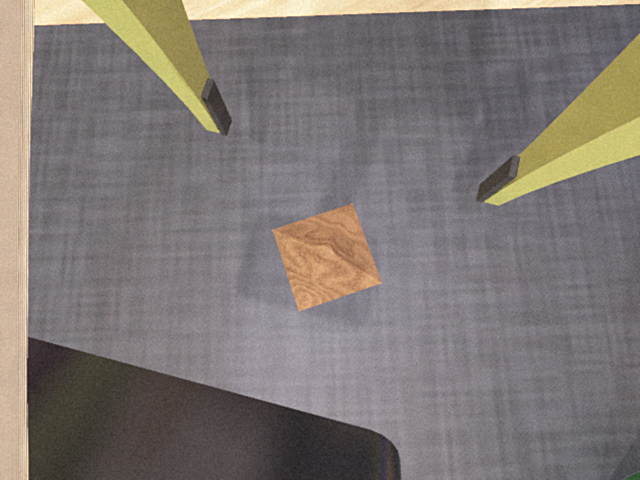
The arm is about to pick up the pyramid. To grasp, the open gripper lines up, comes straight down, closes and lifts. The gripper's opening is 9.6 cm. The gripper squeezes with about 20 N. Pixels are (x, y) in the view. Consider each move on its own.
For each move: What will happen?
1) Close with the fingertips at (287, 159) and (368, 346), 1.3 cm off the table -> It slips out of the fingers as they lift.
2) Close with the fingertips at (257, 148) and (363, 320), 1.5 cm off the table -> It slips out of the fingers as they lift.
